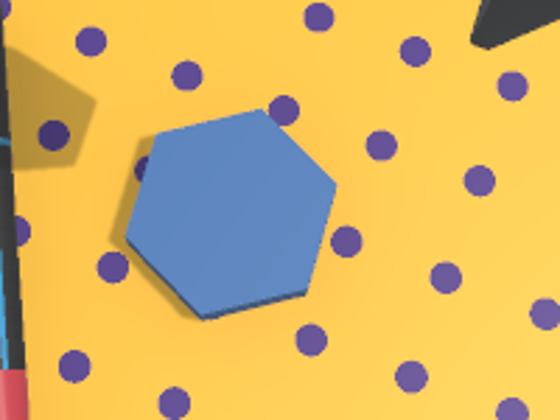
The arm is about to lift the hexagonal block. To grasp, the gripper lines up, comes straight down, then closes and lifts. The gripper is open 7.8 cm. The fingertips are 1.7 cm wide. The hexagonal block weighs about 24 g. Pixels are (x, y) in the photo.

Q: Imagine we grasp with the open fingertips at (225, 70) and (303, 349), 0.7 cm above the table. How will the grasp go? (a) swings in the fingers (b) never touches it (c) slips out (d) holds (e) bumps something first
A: d
